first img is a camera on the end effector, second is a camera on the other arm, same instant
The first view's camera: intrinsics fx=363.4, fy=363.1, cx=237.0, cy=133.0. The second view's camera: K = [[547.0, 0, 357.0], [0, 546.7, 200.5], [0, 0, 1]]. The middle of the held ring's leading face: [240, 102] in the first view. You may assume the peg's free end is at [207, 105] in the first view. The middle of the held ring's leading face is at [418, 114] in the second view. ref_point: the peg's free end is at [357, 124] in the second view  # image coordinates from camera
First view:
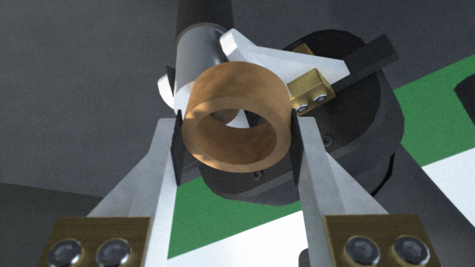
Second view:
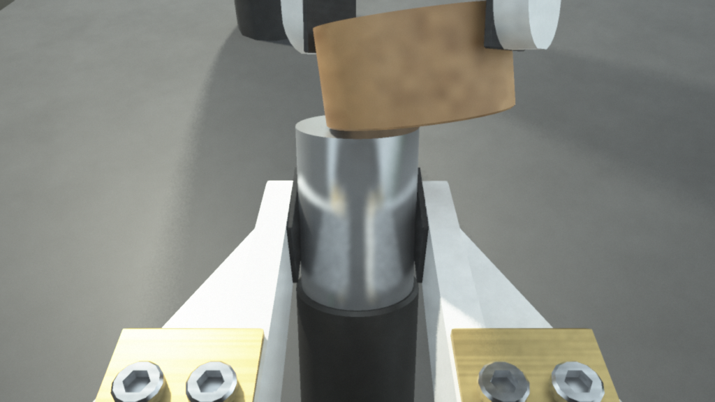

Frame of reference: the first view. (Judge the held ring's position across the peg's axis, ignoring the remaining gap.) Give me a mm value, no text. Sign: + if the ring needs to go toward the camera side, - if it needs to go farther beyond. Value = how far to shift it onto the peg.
-2.7
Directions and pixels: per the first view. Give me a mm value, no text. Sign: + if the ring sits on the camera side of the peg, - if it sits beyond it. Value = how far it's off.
2.7
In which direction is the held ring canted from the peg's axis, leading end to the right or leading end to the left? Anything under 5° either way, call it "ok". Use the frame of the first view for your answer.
Right
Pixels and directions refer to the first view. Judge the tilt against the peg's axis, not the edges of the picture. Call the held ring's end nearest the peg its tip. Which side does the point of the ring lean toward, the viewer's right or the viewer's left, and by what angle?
The viewer's right, 9°
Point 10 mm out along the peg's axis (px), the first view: [207, 129]
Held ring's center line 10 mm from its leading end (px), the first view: [237, 126]
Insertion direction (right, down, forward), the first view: [-0.07, -0.72, 0.69]
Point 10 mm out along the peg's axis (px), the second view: [357, 61]
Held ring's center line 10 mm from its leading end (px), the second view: [412, 48]
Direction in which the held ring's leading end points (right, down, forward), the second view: [0.13, 0.96, 0.25]
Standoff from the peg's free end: 2.3 mm
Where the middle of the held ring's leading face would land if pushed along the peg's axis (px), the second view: [418, 129]
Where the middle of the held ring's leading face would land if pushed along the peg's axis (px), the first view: [239, 96]
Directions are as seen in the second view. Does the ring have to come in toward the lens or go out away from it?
out
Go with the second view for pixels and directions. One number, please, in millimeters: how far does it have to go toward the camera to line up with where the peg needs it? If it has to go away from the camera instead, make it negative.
-2.8 mm
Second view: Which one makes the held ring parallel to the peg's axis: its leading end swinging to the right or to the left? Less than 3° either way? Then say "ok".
Left
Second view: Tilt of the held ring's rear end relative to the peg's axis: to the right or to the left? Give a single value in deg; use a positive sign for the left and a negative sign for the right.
+8
